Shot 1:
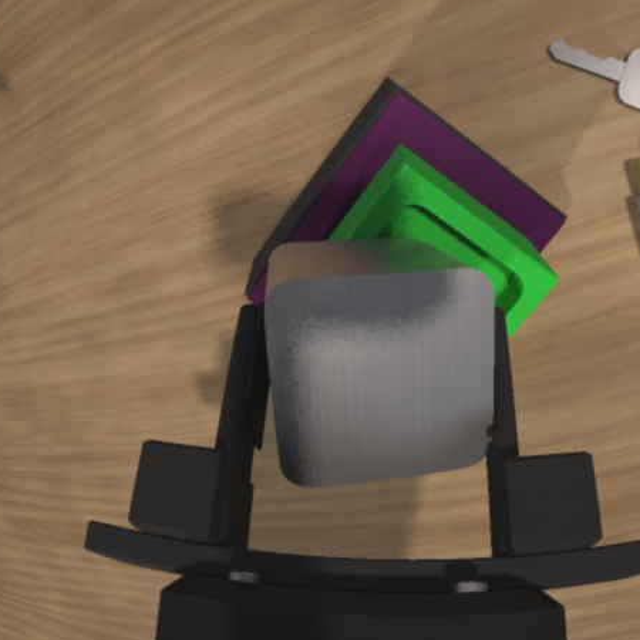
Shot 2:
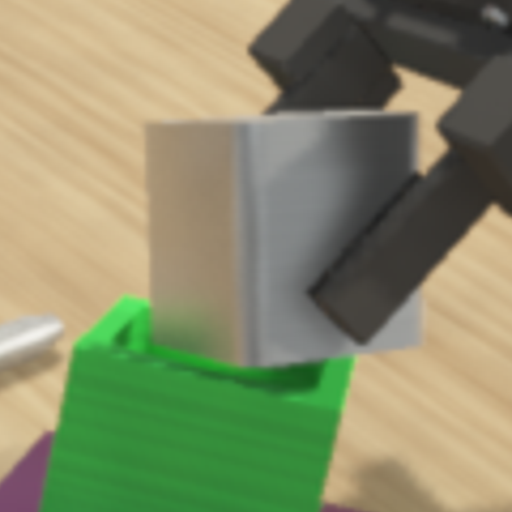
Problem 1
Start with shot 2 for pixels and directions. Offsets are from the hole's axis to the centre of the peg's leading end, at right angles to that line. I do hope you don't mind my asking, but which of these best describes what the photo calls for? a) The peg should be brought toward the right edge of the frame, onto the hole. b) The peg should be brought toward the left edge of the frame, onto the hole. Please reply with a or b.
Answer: b
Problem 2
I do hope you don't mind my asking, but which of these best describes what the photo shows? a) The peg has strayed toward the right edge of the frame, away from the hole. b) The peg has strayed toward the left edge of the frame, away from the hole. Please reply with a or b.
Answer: a
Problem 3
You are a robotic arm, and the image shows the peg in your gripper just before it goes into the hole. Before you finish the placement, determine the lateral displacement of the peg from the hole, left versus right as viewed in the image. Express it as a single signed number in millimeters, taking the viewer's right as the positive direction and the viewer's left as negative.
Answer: +10.5 mm
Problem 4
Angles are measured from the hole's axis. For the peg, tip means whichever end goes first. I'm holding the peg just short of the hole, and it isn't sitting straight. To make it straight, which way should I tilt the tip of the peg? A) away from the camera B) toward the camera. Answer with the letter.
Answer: A
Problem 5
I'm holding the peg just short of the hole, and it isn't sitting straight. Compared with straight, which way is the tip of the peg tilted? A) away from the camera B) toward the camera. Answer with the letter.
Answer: B
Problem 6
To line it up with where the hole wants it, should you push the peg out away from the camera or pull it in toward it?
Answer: Push out
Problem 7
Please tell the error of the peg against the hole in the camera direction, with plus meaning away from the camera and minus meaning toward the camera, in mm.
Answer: -13.0 mm
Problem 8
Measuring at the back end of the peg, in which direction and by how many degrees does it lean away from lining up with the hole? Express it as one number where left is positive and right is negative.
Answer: +14°
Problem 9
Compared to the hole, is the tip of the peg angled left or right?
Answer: Right.
